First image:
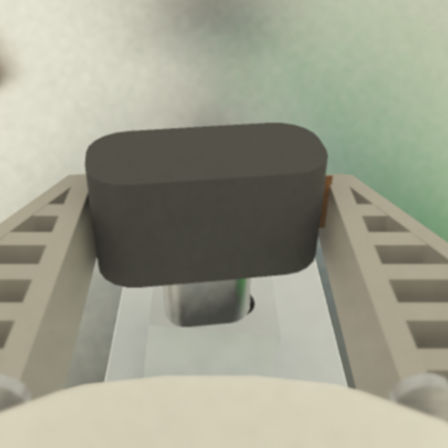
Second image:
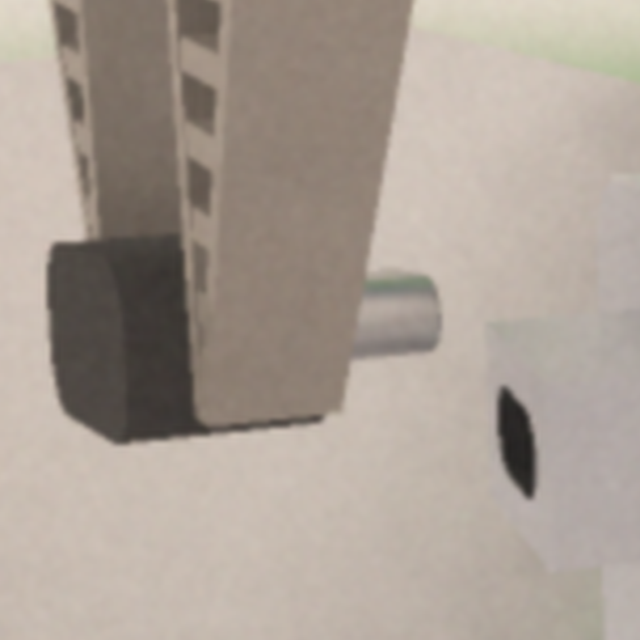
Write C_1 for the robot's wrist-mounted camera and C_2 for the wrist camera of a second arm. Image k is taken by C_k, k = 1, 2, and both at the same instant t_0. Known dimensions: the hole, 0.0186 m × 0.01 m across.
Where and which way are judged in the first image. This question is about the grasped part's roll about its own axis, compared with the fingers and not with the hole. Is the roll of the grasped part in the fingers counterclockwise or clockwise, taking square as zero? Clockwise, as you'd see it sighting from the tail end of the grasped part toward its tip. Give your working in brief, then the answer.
Across its tip, its midline runs from (167, 314) to (246, 307)
Square in the fingers, that would run from (167, 310) to (247, 310)
So it's rolled about 8° counterclockwise
Answer: counterclockwise
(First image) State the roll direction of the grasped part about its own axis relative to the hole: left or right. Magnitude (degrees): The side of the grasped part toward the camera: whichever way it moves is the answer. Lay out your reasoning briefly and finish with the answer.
Across its tip, its midline runs from (167, 314) to (246, 307)
Matched to the hole, that would run from (167, 310) to (247, 310)
So it's rolled about 8° right
Answer: 8° right
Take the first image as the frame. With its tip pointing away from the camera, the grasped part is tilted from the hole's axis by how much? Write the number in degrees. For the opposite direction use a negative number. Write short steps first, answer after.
Tip at (207, 310)
30 mm back along its center line: (206, 181)
If it were straight, that would be at (228, 181)
The difference has a component of 2.9 px towards the camera
At about 2.86 px/mm, that's 2.9 / 2.86 = 1.0 mm
Its tail end leans asin(1.0 / 30) = 2° that way, so its tip points away from the camera
Answer: 2
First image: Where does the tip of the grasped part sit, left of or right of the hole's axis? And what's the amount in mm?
1.2 mm left
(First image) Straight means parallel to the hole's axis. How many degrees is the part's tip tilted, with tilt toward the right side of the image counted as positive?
7°
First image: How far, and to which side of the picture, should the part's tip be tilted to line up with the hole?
7° to the left
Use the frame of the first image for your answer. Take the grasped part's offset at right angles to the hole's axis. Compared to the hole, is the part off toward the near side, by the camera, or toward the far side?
Toward the near side, 17.0 mm.
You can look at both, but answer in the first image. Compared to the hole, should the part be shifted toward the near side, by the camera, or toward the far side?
Toward the far side, 17.0 mm.
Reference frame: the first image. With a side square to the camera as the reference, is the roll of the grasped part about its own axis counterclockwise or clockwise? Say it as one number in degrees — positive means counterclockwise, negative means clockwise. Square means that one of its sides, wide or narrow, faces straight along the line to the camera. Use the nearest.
7
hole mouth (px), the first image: (214, 299)
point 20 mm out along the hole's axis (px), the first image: (226, 229)
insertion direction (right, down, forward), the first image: [-0.12, 0.84, 0.52]
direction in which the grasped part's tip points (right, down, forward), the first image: [0.00, 0.84, 0.54]
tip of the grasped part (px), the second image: (417, 309)
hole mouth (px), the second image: (516, 442)
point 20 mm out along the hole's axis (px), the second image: (339, 459)
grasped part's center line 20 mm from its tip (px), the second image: (236, 326)
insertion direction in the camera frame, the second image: [0.96, -0.07, 0.28]
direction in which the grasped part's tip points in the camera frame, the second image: [0.92, -0.08, 0.39]
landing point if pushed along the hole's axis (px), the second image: (519, 301)
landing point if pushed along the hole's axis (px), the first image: (200, 351)
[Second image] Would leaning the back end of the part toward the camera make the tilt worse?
Yes
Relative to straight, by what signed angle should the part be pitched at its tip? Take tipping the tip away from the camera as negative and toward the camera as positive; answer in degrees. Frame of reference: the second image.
+7°
